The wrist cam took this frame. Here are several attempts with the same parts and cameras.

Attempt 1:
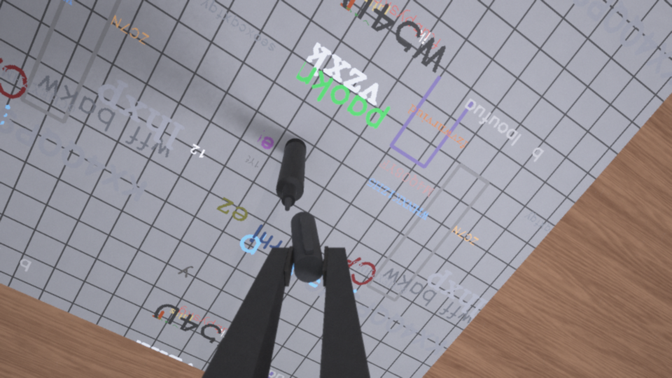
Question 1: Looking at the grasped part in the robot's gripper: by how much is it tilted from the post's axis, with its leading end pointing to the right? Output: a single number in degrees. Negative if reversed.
-4.3

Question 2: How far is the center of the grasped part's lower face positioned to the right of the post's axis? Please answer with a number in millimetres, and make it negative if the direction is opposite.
8

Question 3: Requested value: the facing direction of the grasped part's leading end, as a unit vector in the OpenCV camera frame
[-0.14, -0.35, 0.93]

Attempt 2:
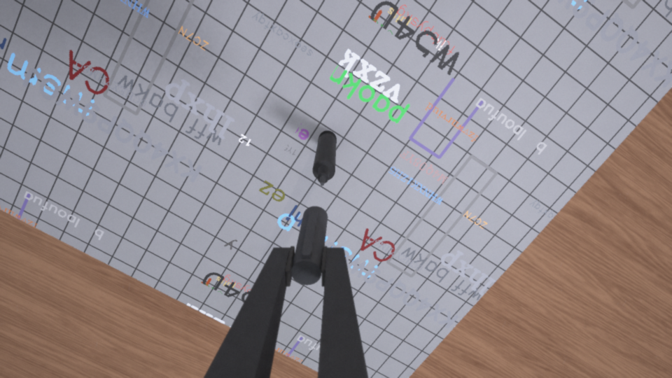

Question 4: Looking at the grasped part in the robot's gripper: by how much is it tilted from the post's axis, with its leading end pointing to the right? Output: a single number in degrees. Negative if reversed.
1.0

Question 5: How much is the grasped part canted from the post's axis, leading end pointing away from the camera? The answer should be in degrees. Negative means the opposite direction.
-6.8

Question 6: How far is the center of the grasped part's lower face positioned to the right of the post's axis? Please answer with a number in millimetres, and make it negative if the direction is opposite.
-1

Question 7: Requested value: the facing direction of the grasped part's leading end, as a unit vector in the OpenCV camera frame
[0.03, -0.45, 0.89]

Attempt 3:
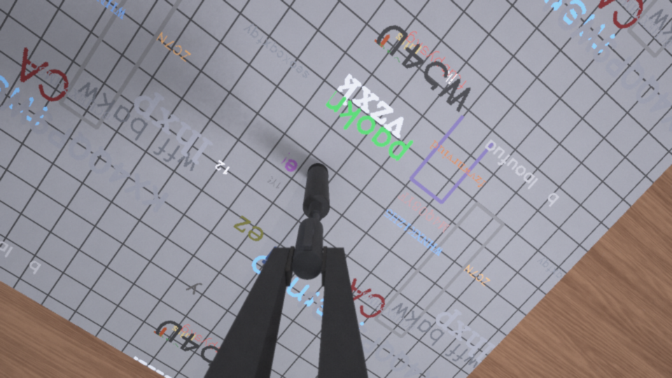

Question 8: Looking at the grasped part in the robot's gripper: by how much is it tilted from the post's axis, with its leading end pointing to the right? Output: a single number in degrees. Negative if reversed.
0.5

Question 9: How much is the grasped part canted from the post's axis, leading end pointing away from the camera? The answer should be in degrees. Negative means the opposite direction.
0.9

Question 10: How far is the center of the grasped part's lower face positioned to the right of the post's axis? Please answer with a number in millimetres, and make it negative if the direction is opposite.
-2

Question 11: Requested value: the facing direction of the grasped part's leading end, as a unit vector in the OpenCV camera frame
[-0.03, -0.24, 0.97]

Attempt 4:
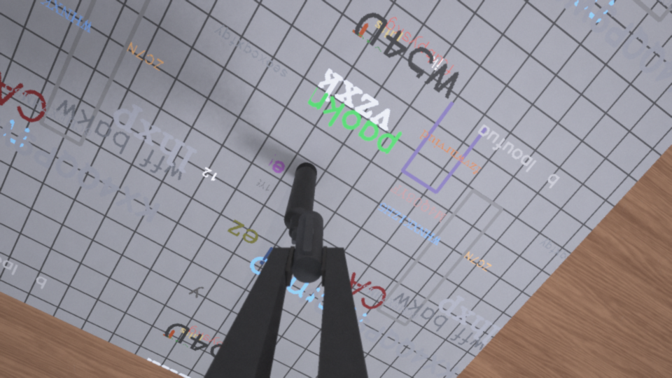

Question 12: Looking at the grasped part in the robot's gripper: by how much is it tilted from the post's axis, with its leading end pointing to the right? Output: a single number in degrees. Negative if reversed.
-0.8

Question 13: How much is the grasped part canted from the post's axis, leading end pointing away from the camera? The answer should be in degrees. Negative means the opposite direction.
-1.7

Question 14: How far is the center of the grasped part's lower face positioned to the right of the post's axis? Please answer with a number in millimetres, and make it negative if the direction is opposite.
6

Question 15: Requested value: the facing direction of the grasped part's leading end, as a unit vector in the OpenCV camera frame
[-0.03, -0.37, 0.93]

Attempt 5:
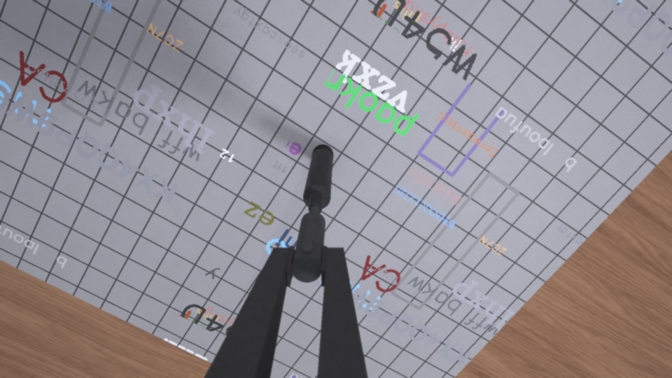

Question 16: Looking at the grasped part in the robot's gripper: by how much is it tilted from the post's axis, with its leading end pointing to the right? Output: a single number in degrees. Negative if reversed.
0.0

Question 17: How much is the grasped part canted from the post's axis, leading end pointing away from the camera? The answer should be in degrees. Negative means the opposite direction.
0.0

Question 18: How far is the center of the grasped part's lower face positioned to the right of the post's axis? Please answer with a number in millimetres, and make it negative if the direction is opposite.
0

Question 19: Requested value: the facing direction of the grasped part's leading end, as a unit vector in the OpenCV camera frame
[0.00, -0.35, 0.94]
